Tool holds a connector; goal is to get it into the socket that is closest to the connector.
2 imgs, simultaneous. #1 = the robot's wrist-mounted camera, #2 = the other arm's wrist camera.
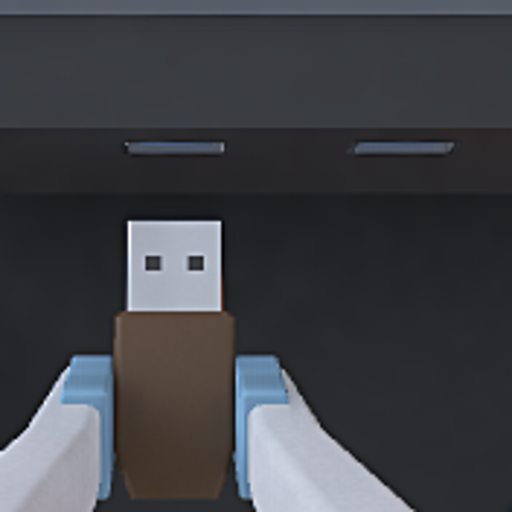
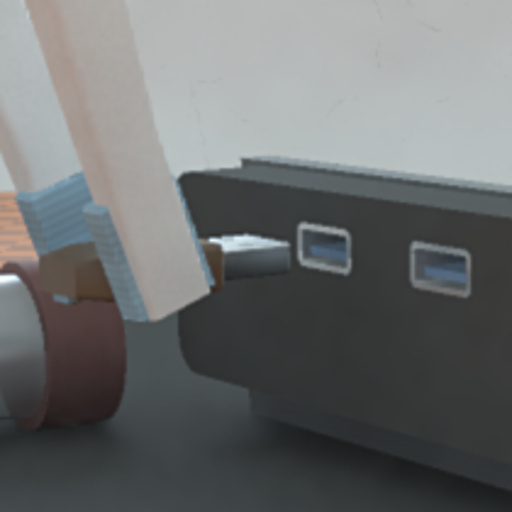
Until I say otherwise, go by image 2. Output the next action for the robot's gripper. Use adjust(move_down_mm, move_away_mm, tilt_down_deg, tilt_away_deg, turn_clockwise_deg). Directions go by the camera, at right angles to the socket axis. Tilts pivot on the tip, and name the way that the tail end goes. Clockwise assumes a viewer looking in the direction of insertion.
adjust(0.0, -0.2, 0, 0, 0)
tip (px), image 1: (174, 222)
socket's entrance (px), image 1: (175, 147)
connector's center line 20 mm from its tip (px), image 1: (174, 378)
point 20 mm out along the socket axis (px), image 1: (175, 300)
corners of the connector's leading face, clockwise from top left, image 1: (127, 218), (221, 218), (220, 226), (128, 226)
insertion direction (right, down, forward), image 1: [0.00, -0.99, 0.15]
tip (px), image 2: (268, 254)
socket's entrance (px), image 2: (324, 248)
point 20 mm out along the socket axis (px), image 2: (211, 260)
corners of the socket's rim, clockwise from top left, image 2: (301, 228), (347, 235), (347, 268), (302, 260)
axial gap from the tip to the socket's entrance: 9.9 mm
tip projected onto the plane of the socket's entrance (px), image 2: (323, 248)
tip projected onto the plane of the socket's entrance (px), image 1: (174, 147)
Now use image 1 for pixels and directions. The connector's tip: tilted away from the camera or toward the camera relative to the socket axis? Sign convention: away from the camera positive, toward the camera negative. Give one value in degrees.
0
